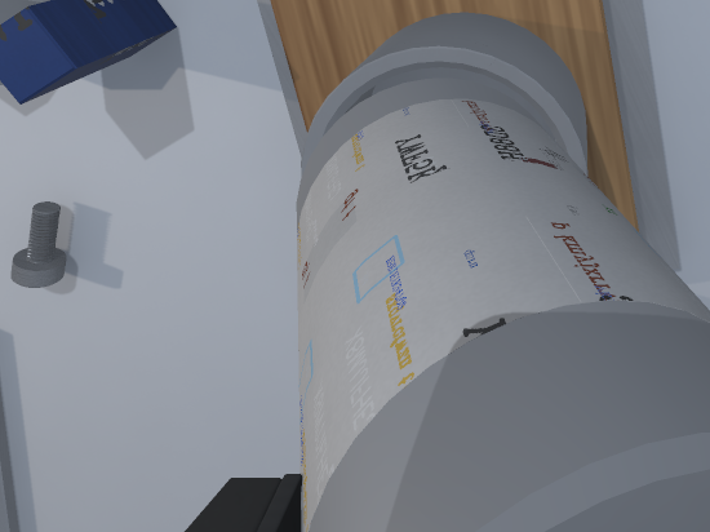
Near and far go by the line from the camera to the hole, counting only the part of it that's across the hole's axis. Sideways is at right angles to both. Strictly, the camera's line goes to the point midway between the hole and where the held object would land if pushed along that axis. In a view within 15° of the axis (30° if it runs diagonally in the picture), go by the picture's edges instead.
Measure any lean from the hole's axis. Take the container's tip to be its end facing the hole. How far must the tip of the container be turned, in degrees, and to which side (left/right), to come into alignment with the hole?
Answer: 18.5 degrees, right
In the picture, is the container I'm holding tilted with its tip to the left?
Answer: Yes
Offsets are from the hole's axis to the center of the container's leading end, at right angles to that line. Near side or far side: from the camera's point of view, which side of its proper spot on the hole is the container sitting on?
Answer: Near side
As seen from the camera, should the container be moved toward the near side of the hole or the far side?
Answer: far
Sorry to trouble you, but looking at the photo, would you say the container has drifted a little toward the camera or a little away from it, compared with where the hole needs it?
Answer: toward
